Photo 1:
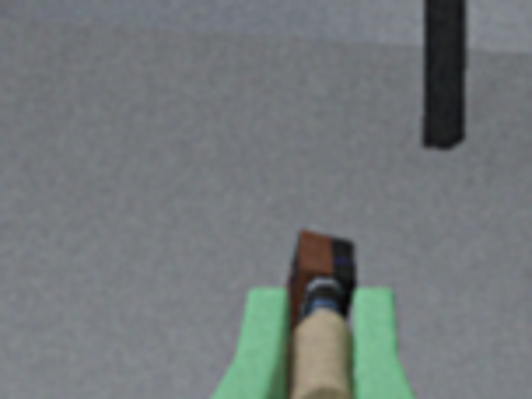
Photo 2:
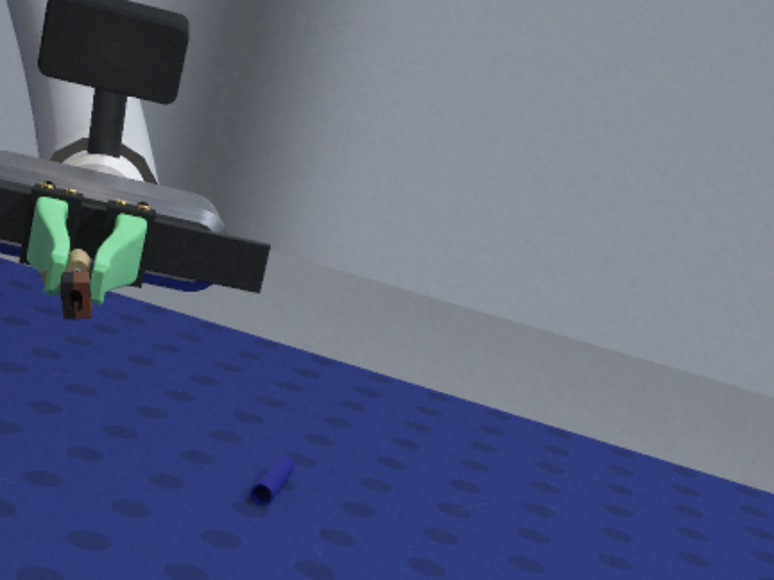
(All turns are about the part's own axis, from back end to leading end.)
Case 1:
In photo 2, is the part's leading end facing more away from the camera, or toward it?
toward
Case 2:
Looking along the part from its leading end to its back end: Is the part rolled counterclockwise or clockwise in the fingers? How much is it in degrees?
counterclockwise, 14°
